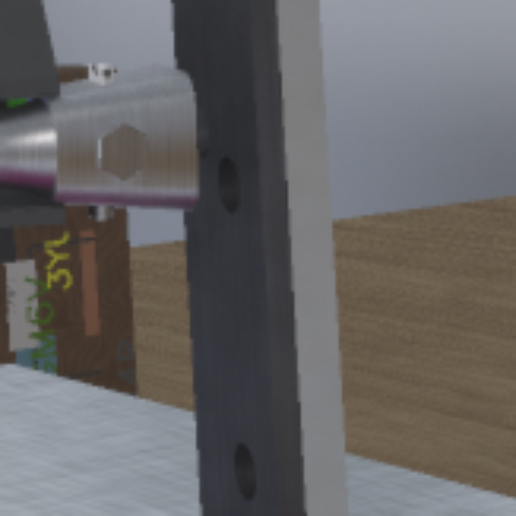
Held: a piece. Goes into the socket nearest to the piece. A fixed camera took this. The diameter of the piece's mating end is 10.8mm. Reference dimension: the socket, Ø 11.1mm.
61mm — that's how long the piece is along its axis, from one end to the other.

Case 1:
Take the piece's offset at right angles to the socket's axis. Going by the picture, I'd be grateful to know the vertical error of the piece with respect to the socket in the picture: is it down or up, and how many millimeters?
Up, 10.4 mm
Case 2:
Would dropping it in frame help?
Yes
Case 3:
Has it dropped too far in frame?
No
